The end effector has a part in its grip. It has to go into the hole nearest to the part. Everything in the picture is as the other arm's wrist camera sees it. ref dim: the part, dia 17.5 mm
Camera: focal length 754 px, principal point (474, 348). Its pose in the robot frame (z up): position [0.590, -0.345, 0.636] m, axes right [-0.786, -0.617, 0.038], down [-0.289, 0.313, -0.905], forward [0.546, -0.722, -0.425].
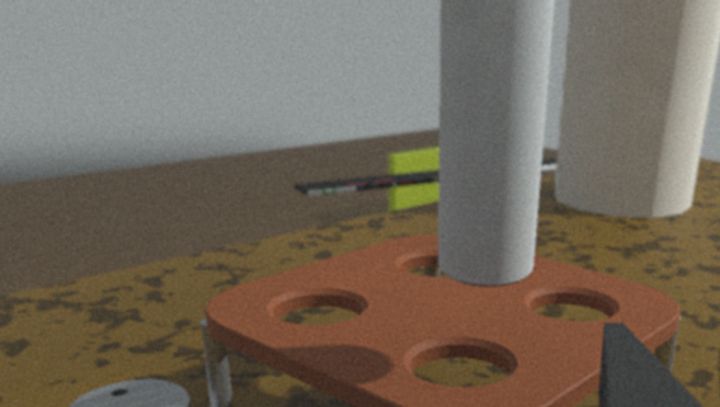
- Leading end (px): (485, 268)
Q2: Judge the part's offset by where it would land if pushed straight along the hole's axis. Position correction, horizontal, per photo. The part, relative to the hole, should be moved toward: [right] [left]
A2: Left
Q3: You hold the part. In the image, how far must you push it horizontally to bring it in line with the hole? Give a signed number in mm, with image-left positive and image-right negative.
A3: +4.0 mm
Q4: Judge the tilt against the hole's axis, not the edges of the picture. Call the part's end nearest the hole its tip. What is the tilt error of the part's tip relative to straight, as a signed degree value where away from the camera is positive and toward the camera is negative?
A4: +6°
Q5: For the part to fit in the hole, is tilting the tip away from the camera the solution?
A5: No
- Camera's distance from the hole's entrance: 14.7 cm
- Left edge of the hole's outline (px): (410, 358)
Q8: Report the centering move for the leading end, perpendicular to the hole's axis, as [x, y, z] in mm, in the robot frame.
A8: [2.6, 3.1, 0.0]
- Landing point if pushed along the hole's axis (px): (481, 358)
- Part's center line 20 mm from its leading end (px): (490, 162)
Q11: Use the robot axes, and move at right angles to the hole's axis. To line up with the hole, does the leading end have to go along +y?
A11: Yes
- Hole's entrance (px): (460, 360)
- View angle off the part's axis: 65°
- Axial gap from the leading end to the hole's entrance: 18.7 mm
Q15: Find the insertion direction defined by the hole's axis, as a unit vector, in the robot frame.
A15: [0.00, 0.00, -1.00]
